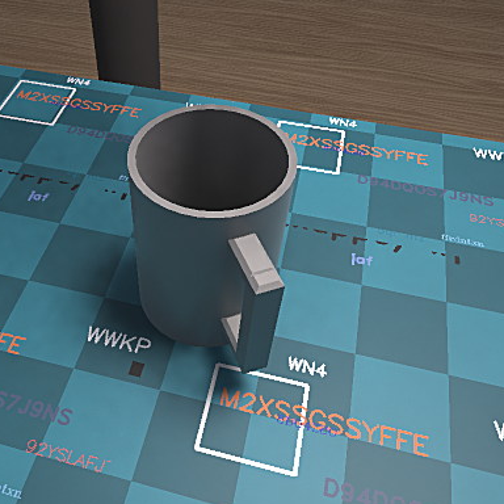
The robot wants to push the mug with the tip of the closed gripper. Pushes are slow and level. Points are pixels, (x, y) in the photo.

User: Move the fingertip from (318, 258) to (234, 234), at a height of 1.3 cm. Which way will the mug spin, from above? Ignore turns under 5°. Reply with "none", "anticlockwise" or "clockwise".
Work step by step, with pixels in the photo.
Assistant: In the photo, it goes mostly left.
The center of mass is at (212, 249). Projected to the push's height, it's at (210, 284).
The push's line passes above the center of mass.
Pushing left, above the center of mass, turns it counterclockwise.
Answer: anticlockwise
